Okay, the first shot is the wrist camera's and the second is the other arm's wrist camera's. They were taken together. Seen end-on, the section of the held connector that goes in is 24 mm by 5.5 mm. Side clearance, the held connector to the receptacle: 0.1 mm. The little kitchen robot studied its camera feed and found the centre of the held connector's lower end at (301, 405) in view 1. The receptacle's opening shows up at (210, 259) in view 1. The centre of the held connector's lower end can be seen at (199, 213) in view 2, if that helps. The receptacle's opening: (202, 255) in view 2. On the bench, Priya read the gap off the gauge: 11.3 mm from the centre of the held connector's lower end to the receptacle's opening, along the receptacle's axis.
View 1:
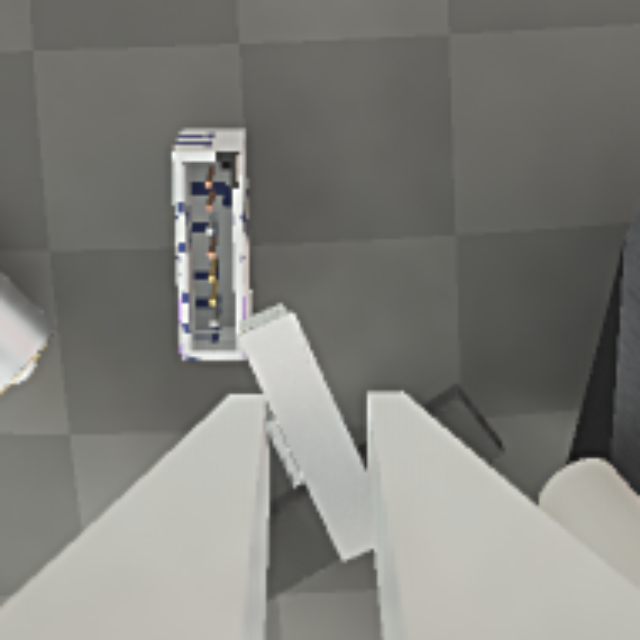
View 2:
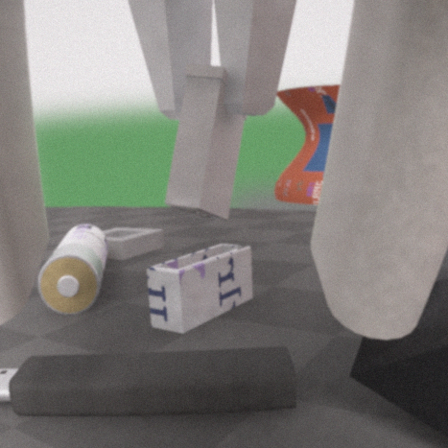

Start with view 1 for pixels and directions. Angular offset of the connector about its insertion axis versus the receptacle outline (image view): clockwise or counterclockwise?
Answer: counterclockwise
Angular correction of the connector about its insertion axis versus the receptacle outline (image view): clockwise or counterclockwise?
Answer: clockwise
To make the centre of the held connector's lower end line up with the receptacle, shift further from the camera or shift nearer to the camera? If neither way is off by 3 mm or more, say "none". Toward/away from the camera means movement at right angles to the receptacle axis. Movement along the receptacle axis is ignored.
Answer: Nearer
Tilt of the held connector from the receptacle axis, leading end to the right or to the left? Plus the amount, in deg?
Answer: Left, 2.7°
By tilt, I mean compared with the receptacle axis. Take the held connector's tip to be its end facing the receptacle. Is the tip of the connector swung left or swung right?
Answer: It's swung left.
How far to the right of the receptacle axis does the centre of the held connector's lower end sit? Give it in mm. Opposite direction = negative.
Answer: 12.4
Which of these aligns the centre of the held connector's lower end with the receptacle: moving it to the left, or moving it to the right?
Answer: Left
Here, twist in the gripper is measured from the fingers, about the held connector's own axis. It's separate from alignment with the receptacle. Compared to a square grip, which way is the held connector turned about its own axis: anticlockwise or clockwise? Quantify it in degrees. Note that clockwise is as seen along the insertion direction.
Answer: Anticlockwise, 22.5°
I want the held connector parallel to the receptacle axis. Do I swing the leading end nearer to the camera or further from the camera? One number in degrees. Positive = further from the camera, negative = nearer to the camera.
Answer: -15.8
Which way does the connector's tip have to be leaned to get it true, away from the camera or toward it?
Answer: Toward
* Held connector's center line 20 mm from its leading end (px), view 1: (315, 434)
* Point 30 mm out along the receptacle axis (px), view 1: (190, 349)
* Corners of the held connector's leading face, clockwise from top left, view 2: (164, 204), (198, 210), (227, 221), (200, 216)
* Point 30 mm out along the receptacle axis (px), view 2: (194, 114)
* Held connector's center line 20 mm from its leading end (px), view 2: (218, 104)
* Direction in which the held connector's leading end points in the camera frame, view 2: [-0.17, 0.98, 0.09]
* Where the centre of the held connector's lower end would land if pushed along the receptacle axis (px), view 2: (203, 276)
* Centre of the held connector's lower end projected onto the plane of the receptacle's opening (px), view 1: (301, 369)
